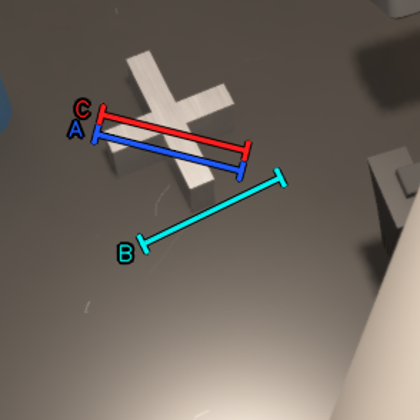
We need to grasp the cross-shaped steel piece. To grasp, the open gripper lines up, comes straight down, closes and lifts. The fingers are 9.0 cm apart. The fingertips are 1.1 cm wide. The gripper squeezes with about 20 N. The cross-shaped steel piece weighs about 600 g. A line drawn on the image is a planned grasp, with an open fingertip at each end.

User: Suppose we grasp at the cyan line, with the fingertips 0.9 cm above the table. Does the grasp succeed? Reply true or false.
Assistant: false
